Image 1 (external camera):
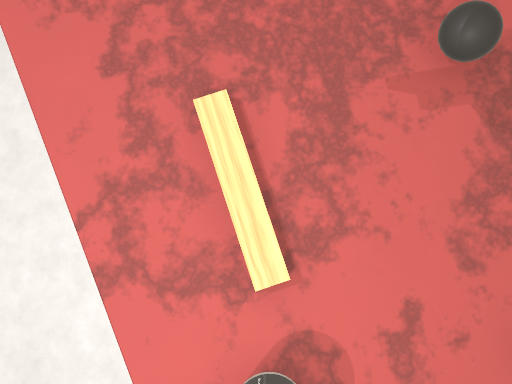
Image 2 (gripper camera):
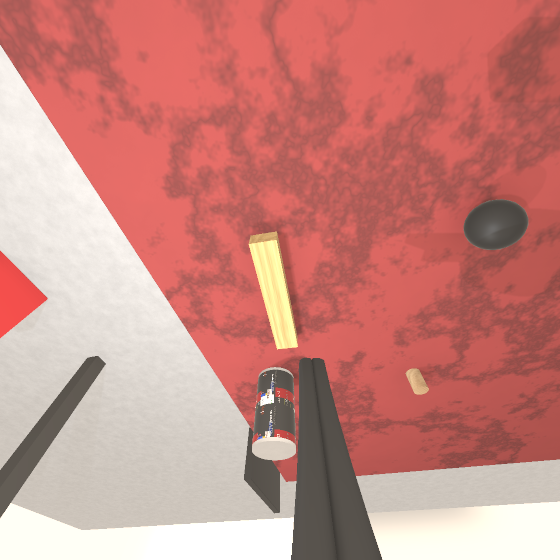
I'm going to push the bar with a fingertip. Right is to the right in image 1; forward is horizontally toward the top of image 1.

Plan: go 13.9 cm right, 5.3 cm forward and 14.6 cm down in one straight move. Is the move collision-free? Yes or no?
Yes
